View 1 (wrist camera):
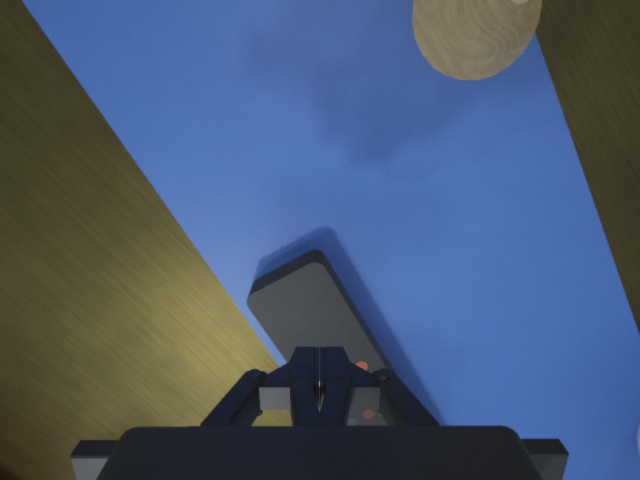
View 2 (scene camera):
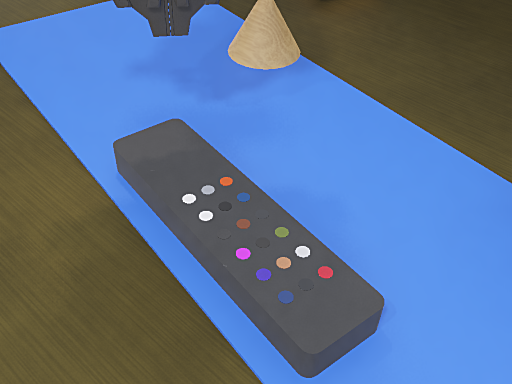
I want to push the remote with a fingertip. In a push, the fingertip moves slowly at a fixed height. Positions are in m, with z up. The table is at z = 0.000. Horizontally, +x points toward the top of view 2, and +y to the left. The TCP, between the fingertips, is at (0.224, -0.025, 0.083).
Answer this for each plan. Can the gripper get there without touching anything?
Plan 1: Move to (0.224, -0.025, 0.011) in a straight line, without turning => No
